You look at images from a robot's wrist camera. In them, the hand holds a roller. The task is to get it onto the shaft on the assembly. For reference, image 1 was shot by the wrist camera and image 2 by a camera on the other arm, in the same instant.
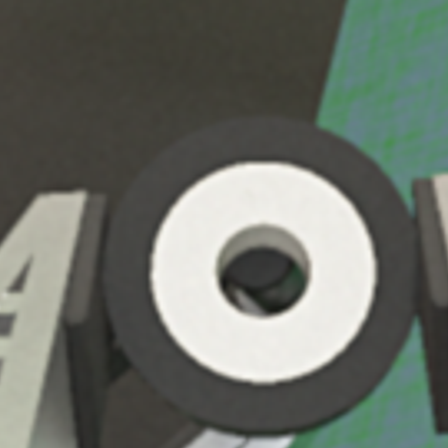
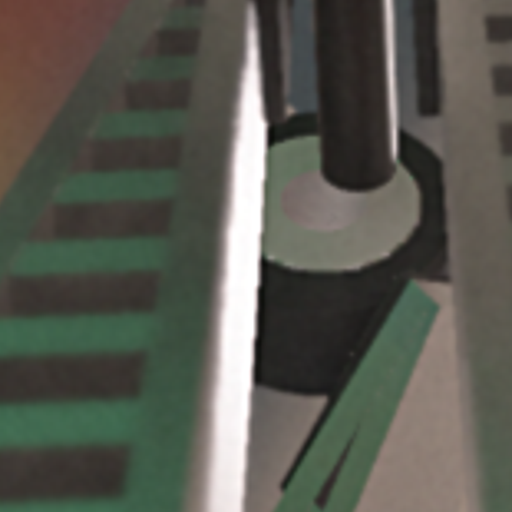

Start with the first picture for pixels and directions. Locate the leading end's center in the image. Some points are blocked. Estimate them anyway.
(263,290)
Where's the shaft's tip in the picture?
(256,253)
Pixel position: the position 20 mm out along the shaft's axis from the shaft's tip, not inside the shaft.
(225,218)
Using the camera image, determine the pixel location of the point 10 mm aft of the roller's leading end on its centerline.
(263,273)
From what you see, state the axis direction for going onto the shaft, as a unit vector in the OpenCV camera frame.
[0.12, 0.18, 0.98]
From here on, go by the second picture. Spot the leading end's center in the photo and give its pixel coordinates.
(324,199)
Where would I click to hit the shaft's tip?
(358,173)
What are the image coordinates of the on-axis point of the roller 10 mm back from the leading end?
(322,277)
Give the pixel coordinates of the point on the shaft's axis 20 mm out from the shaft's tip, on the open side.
(366,341)
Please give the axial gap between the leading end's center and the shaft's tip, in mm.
1.7 mm
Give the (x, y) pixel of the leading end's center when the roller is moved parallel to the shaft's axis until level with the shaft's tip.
(323,185)
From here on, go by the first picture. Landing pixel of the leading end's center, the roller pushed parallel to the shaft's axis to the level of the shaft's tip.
(265,293)
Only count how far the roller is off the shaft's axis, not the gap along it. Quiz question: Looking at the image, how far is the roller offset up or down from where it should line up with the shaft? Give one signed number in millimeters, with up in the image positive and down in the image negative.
-3.6 mm
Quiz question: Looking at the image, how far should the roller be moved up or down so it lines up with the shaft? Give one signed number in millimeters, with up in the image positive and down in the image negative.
+3.6 mm
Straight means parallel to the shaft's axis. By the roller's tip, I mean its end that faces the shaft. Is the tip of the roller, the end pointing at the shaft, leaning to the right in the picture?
No
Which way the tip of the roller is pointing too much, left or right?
It points too much to the left.
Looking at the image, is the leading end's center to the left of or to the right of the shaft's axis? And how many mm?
right, 0.8 mm
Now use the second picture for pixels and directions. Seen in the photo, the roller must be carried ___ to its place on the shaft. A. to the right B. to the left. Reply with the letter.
A
